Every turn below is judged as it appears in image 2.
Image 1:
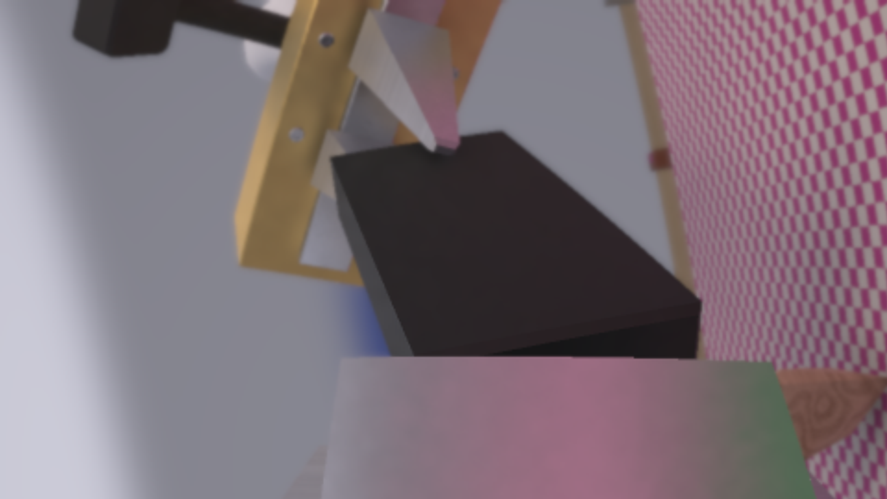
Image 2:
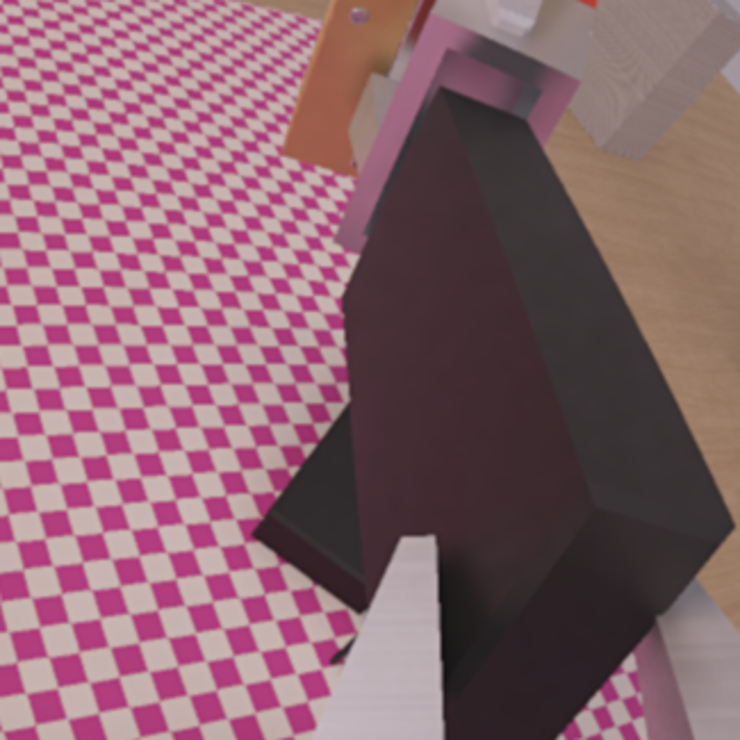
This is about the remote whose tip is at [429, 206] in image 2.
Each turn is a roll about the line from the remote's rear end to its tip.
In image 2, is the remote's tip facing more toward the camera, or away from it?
away

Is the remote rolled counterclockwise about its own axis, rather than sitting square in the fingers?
no
